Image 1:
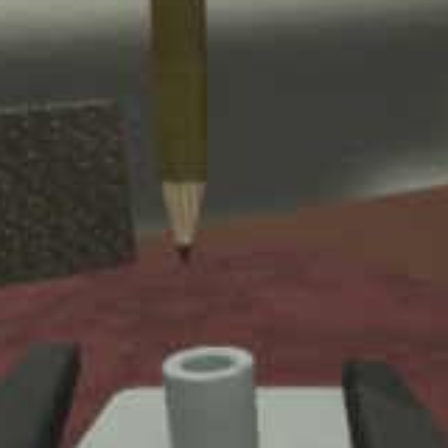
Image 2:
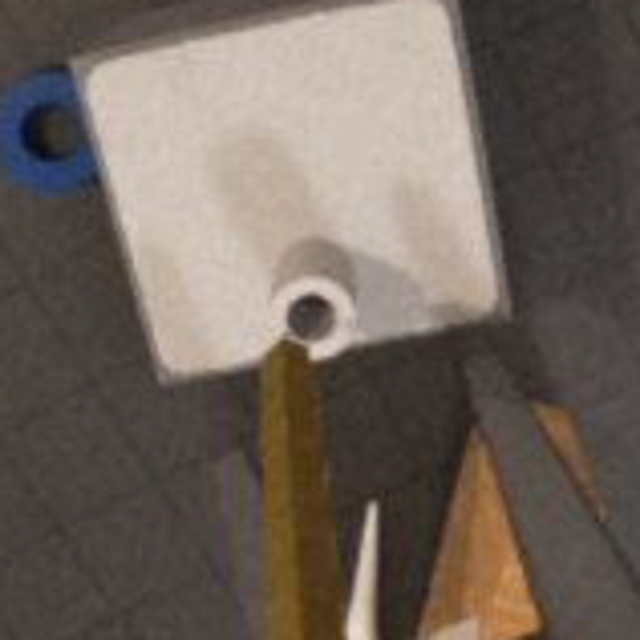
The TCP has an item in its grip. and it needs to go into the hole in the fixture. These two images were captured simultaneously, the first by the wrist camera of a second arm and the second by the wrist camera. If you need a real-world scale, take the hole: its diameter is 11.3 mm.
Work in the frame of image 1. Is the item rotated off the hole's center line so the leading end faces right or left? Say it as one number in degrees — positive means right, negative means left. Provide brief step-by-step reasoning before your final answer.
Leading end at [184, 263]
30 mm back along its center line: [180, 114]
If it were straight, that would be at [171, 114]
The difference has a component of 9.7 px right
At about 5.08 px/mm, that's 9.7 / 5.08 = 1.9 mm
Its back end leans asin(1.9 / 30) = 4° that way, so its leading end points left
Answer: -4
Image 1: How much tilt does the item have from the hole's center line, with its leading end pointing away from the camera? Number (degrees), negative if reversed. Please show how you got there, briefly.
If it were straight, the item would be seen about 76° from end-on
It's seen about 76° from end-on
Its back end leans 76 - 76 = 0°
Answer: 0
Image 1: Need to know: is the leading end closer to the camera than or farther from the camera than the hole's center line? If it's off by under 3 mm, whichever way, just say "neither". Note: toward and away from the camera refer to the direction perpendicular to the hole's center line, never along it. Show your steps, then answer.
Image 1: leading end at [184, 263], hole at [207, 361]
Image 2: leading end at [285, 335], hole at [311, 319]
Let g be the gap along the axis, d the offset away from image 1's camera, and s the offset to the right in image 1
s ≈ -3.0 mm
In image 1 it looks 21.0 mm out along the axis: 0.94 g + 0.35 d = 21.0
In image 2 it looks 3.5 mm out along the axis: 0.33 g - 0.83 d - 0.44 s = 3.5
Solving: g = 20.3 mm, d = 5.4 mm
Answer: farther
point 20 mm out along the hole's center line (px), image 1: [199, 270]
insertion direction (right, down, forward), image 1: [0.07, 0.93, 0.35]
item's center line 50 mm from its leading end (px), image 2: [292, 430]
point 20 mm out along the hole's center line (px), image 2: [310, 351]
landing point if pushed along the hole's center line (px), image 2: [288, 303]
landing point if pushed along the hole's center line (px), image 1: [193, 354]
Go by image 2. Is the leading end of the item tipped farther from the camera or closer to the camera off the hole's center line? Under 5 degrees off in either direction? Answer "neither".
neither
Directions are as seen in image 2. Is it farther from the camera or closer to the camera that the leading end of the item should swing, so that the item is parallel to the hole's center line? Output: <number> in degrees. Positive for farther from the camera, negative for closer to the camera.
-1
